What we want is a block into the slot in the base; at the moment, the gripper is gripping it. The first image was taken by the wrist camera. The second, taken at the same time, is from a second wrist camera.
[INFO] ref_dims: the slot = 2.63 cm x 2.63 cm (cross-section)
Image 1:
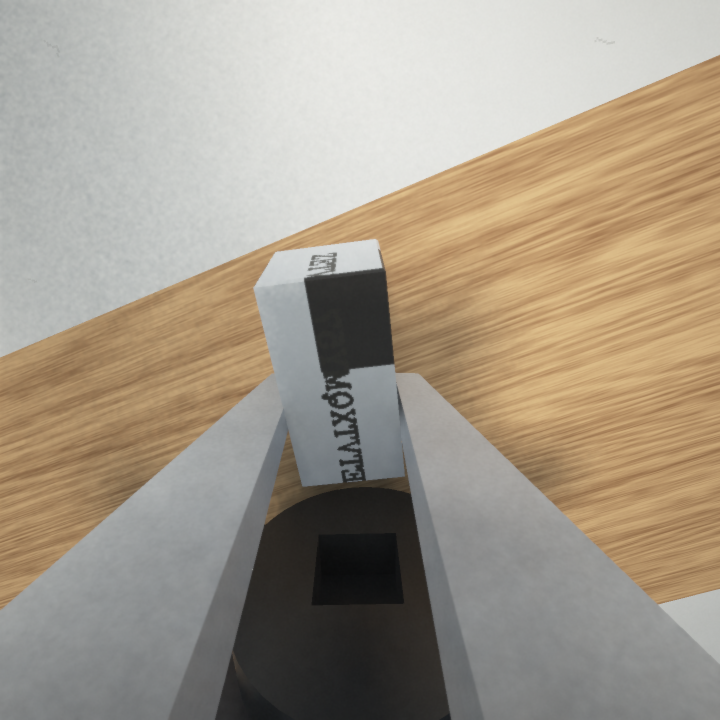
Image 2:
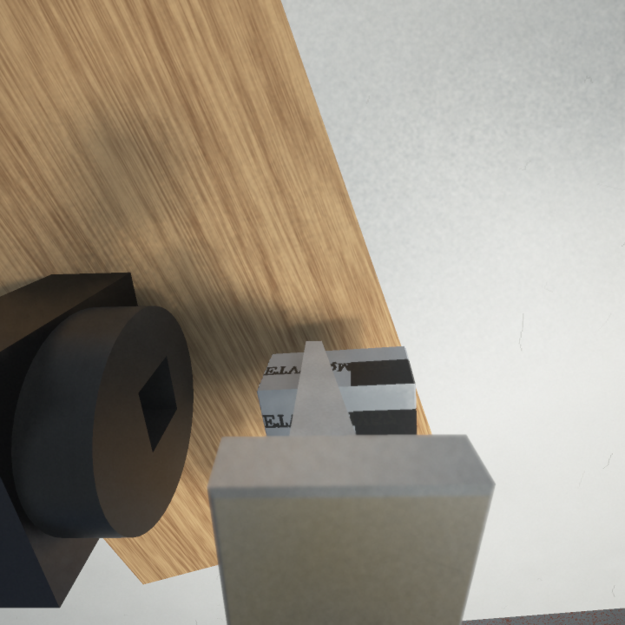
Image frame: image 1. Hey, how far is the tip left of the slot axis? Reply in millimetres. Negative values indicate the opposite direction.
0
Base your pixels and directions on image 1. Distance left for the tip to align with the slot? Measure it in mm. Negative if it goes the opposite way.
0
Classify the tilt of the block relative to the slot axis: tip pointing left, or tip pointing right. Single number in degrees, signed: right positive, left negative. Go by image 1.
6
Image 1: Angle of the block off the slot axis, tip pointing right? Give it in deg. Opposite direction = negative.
6
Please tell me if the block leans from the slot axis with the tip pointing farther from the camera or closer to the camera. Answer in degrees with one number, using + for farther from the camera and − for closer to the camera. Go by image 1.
6
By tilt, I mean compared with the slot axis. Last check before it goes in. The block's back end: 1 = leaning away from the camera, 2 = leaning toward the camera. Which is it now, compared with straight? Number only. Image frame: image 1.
2
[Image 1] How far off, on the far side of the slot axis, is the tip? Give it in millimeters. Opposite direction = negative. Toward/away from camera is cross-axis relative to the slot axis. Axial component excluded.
0
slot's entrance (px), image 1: (357, 565)
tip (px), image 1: (353, 449)
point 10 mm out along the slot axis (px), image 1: (356, 541)
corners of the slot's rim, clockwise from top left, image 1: (318, 534), (395, 533), (404, 603), (311, 605)
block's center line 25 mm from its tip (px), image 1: (340, 370)
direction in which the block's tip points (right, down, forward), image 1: [0.13, 0.88, 0.47]
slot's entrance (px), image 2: (160, 401)
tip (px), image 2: (270, 399)
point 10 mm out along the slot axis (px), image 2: (185, 401)
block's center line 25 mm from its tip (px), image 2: (334, 396)
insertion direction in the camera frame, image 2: [-1.00, 0.02, 0.03]
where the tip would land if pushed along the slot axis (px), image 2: (160, 401)
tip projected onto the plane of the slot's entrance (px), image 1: (356, 565)
